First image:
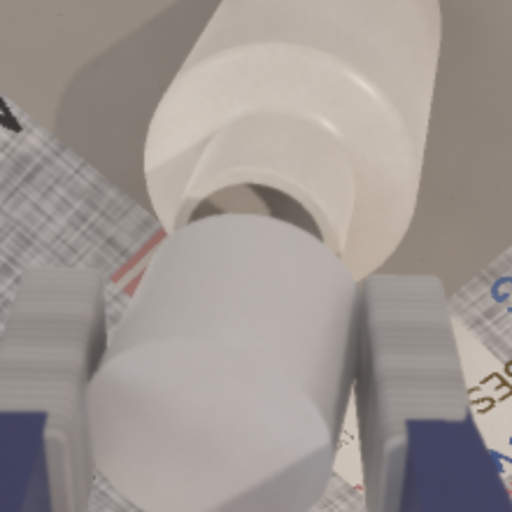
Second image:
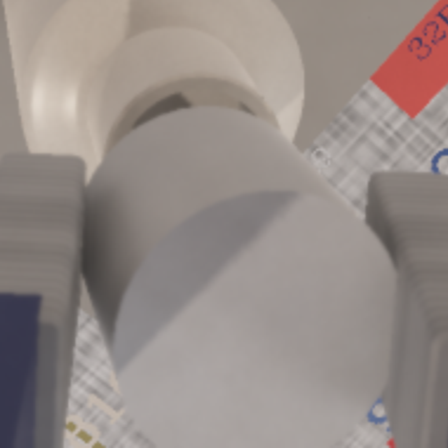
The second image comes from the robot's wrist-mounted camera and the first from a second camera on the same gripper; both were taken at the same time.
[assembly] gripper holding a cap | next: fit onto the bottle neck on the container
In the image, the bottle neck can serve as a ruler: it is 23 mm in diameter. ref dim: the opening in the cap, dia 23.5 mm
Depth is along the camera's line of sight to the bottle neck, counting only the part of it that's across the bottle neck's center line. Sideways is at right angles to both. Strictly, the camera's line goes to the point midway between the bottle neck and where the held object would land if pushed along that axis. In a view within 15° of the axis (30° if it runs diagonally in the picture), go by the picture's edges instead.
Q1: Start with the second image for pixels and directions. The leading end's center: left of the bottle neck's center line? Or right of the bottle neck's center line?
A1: Left
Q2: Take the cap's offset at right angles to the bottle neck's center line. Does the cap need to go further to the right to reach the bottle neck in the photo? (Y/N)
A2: Y
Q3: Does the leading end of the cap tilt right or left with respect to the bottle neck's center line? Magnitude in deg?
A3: 3 deg left
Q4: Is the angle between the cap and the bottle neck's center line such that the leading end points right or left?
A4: Left
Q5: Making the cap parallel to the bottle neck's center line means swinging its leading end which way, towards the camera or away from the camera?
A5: Towards
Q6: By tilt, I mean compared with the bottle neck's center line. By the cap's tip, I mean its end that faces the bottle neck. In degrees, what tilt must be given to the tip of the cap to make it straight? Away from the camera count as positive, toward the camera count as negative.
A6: -3°
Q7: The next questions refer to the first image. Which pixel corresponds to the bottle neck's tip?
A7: [254, 248]
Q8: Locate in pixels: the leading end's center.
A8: [253, 311]
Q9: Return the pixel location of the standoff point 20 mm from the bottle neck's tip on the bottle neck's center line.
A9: [224, 329]
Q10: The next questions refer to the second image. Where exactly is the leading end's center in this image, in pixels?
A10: [198, 225]
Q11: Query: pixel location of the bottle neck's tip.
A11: [194, 161]
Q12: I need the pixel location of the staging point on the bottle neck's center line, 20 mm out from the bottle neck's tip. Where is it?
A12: [231, 239]
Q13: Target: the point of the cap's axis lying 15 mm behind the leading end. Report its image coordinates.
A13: [234, 287]
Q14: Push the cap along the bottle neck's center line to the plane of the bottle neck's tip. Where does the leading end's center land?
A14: [172, 164]
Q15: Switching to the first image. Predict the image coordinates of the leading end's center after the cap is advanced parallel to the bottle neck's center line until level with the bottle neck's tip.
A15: [274, 248]
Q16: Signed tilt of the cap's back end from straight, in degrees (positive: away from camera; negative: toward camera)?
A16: +4°
